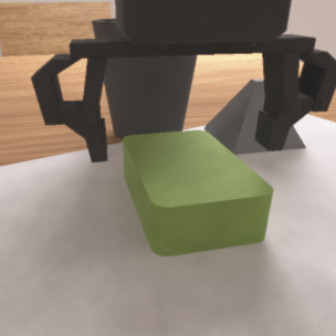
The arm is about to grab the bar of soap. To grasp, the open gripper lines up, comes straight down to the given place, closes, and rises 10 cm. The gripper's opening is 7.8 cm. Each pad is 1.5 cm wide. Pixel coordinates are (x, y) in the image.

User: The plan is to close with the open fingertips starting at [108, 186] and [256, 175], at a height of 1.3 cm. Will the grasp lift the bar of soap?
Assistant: Yes
